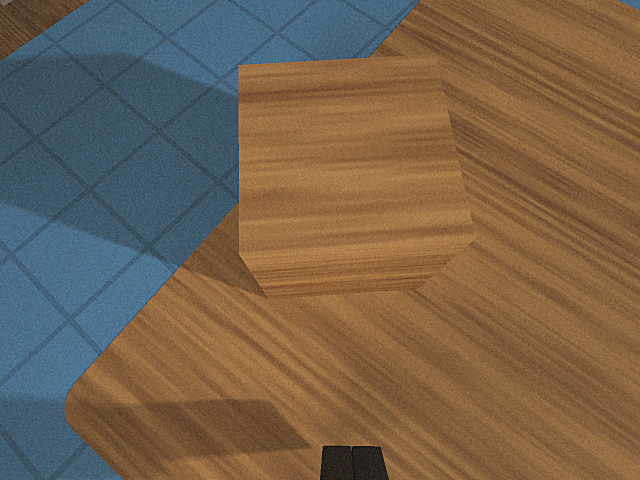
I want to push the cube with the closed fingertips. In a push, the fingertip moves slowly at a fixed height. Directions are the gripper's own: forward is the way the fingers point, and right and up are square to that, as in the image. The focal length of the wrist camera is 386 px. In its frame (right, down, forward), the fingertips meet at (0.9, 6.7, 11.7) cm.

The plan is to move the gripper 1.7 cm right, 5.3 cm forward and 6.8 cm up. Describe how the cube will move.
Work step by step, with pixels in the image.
The push goes from (351, 461) to (394, 202).
In the image, it goes mostly up.
The center of mass is at (341, 192). Projected to the push's height, it's at (339, 210).
The push's line passes right of the center of mass.
Pushing up, right of the center of mass, turns it counterclockwise.
Answer: It slides, and turns counterclockwise by about 30° (seen from above).

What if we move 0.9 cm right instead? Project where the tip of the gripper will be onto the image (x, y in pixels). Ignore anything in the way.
(380, 461)

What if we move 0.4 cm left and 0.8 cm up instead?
(338, 439)
